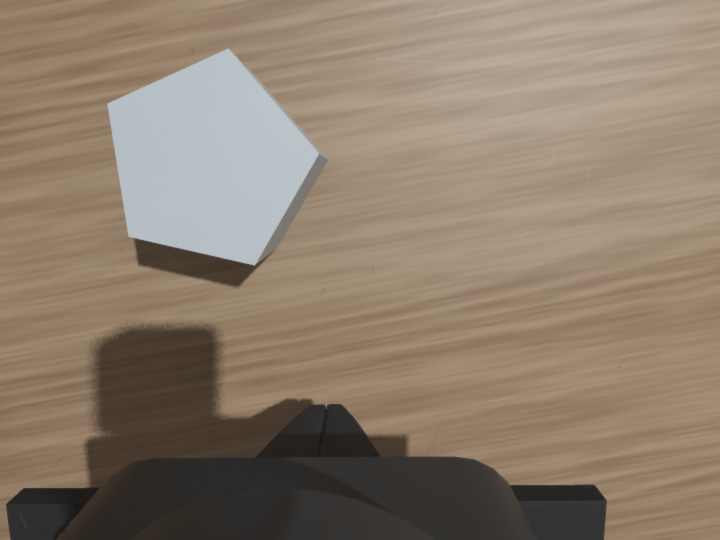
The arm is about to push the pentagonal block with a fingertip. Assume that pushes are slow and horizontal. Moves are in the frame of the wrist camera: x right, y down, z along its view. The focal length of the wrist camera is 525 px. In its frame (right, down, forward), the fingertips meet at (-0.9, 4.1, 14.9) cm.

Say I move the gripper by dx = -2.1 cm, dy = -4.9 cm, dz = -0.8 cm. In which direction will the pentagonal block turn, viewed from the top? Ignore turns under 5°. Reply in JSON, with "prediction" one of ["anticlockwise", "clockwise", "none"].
{"prediction": "none"}

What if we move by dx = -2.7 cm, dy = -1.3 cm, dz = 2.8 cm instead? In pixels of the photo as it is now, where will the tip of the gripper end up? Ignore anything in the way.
(251, 351)

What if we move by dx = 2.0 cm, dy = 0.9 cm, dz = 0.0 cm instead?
(398, 446)
